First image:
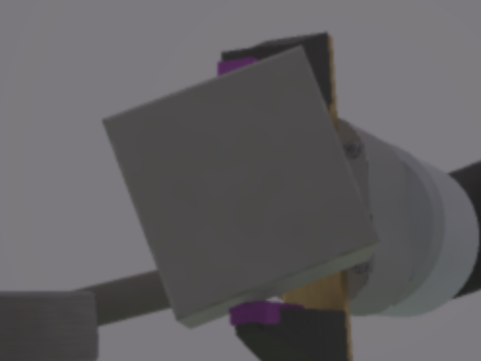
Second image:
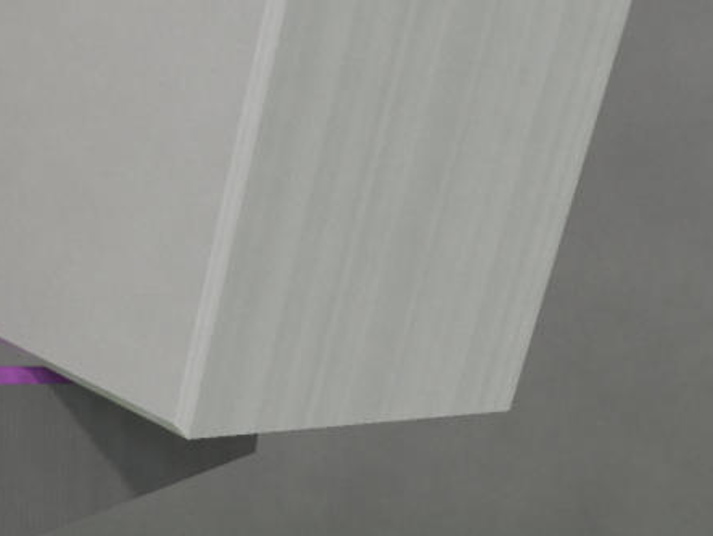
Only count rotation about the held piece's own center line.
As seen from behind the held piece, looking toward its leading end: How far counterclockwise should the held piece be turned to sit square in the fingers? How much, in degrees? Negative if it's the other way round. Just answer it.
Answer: 18
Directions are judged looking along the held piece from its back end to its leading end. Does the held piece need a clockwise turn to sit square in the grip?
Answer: no
